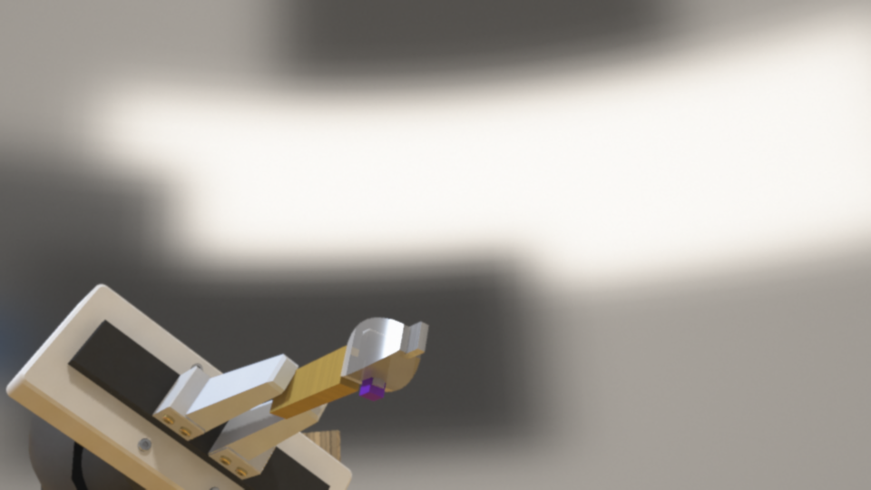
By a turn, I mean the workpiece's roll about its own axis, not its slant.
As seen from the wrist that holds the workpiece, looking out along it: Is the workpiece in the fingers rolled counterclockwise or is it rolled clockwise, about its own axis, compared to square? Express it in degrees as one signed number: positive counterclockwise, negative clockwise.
-17
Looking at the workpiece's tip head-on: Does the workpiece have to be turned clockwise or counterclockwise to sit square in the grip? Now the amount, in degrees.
17° clockwise
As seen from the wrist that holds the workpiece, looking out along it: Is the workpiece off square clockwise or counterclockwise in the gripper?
Clockwise
